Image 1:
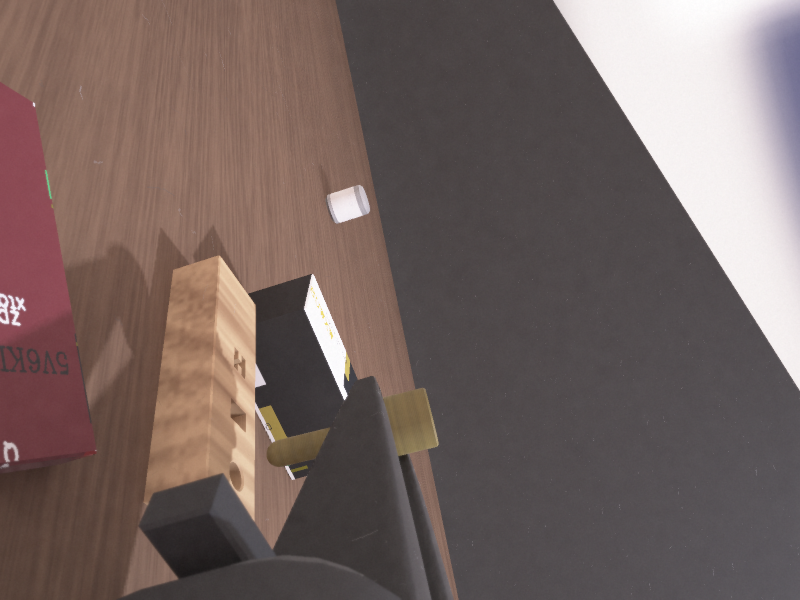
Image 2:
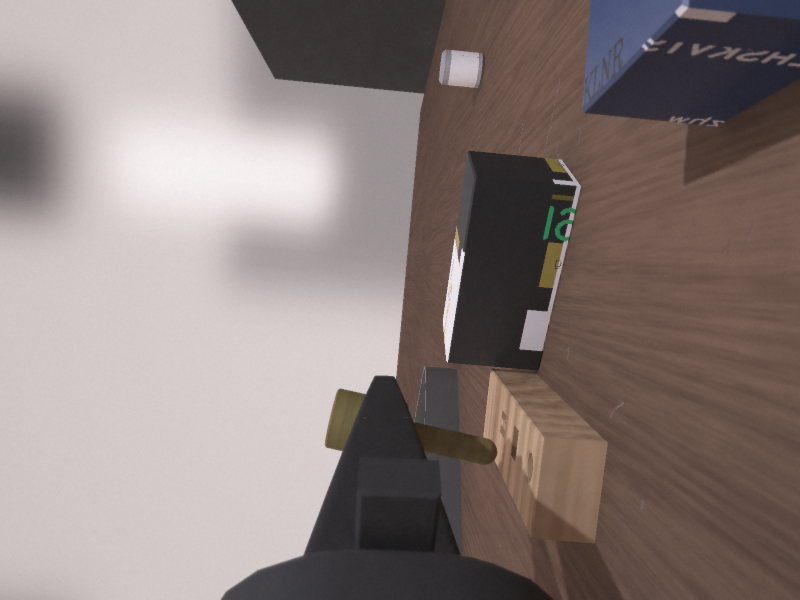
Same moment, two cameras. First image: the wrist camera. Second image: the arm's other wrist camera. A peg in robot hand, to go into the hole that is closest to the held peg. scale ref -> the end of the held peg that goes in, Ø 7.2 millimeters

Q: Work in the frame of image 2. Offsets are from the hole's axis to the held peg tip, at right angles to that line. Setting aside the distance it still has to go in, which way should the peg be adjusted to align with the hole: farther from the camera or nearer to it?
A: Nearer
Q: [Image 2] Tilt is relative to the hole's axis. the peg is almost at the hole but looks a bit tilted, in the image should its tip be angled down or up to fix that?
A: its tip should be angled up.
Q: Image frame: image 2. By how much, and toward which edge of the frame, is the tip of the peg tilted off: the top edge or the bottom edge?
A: 8° toward the bottom edge
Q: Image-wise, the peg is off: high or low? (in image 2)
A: High
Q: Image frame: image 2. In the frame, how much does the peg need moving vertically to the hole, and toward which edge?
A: 2 mm, toward the bottom edge
